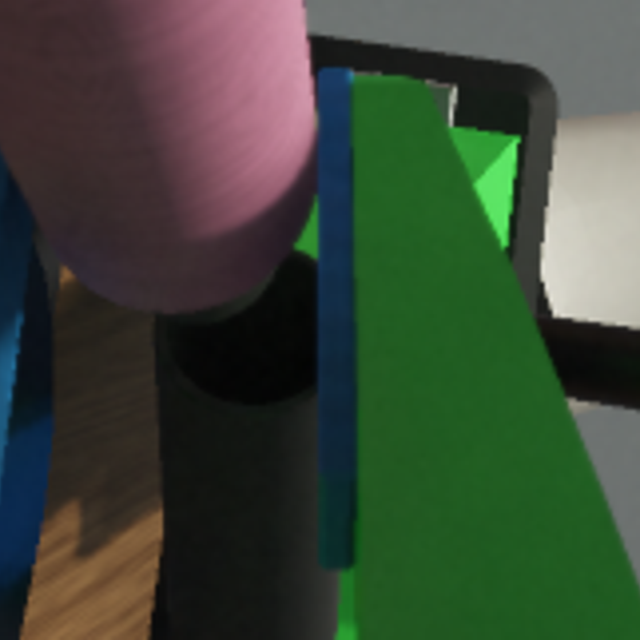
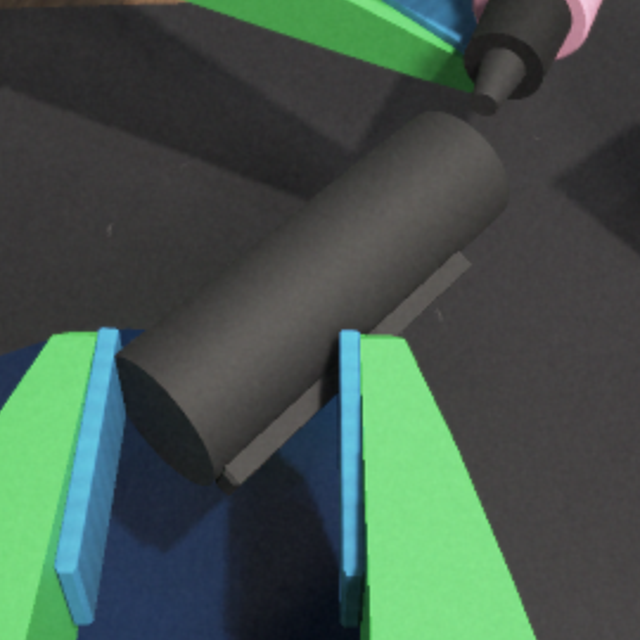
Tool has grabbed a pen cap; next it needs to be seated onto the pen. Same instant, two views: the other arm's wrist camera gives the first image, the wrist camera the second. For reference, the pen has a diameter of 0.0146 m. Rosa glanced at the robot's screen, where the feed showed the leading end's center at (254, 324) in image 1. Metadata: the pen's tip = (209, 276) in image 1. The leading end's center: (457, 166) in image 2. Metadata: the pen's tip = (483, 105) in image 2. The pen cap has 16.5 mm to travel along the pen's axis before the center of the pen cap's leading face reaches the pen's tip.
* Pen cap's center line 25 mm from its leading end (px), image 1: (254, 474)
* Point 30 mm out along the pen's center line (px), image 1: (238, 371)
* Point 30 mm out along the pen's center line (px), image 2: (415, 240)
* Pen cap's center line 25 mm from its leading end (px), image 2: (338, 267)
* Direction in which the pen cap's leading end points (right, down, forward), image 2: [0.68, -0.50, 0.54]
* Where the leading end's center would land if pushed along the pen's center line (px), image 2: (492, 95)
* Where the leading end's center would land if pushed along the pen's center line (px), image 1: (240, 268)

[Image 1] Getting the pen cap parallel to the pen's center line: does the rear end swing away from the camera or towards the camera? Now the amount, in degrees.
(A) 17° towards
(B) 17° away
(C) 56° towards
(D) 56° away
B

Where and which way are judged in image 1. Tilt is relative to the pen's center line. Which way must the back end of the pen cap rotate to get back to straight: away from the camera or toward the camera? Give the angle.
Away from the camera, 17°

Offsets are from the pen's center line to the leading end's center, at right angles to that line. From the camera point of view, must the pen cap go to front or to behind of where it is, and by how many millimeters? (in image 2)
To behind, 3 mm
